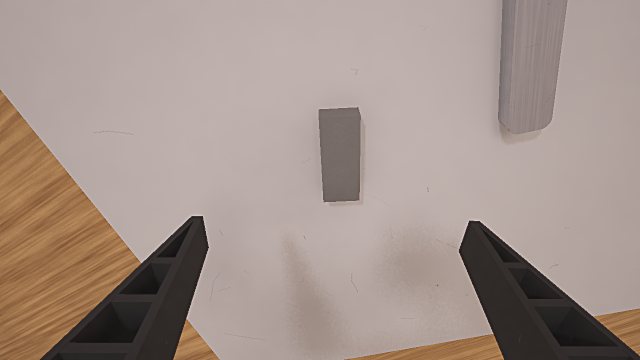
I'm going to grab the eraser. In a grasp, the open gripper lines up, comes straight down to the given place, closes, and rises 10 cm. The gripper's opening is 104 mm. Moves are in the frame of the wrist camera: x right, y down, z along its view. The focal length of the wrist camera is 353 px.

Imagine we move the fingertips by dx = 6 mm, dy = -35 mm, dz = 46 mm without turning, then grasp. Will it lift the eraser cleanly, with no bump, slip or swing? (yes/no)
no

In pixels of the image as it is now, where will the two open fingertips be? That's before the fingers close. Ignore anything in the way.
(244, 152) and (439, 157)

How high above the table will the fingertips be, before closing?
15 mm
